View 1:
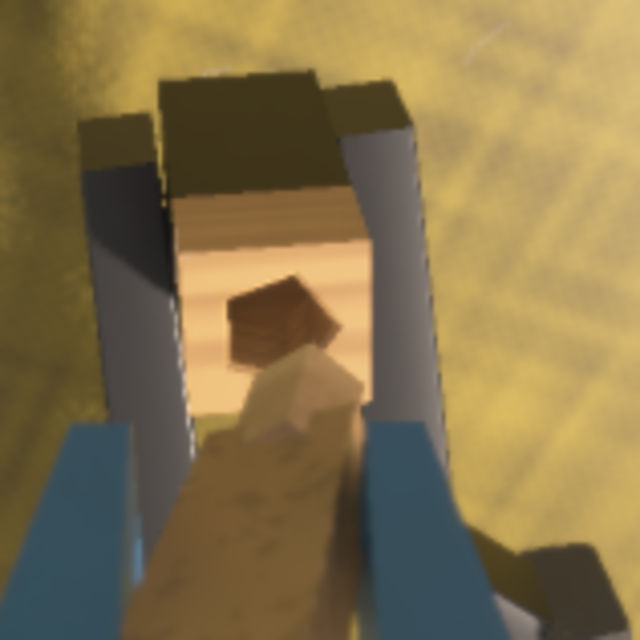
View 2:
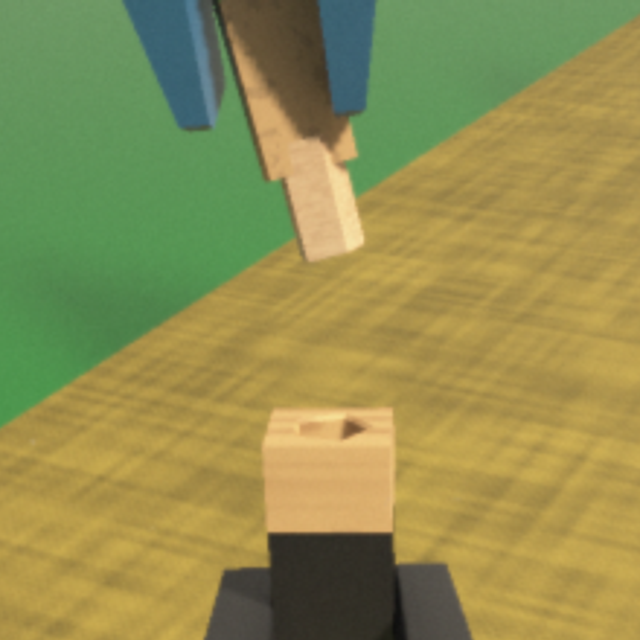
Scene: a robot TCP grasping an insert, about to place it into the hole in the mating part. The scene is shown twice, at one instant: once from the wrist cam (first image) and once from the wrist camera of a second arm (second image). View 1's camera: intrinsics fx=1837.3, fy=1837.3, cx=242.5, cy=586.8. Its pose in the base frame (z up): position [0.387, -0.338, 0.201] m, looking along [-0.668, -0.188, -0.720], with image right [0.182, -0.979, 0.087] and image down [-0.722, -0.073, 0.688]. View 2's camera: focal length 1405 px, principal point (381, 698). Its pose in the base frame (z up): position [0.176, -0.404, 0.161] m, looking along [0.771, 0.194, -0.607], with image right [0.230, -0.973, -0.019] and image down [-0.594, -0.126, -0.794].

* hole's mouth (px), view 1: (277, 330)
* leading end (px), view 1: (309, 393)
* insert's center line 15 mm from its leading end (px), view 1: (276, 503)
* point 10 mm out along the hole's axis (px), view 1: (291, 398)
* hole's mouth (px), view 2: (330, 426)
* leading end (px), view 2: (331, 253)
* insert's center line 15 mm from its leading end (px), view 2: (293, 105)
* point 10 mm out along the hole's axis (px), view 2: (327, 335)
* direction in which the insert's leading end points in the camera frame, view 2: [0.25, 0.89, 0.39]
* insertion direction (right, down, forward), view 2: [0.02, 0.87, 0.49]
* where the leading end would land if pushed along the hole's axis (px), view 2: (336, 413)
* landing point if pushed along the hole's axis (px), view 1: (282, 272)
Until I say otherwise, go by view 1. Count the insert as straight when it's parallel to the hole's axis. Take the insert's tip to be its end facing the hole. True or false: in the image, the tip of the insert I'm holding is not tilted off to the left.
True
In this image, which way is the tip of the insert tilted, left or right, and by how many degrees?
Right, 12 degrees
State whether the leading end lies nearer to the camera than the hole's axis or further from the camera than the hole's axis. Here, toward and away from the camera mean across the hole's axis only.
nearer
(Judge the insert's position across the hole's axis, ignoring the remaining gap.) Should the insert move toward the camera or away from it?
away
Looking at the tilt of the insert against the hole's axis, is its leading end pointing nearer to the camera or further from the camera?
further
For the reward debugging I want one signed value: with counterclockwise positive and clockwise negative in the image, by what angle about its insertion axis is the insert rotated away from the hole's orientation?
14°
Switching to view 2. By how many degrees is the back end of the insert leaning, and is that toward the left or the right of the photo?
13°, toward the left.
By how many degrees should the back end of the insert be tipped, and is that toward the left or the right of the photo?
13°, toward the right.
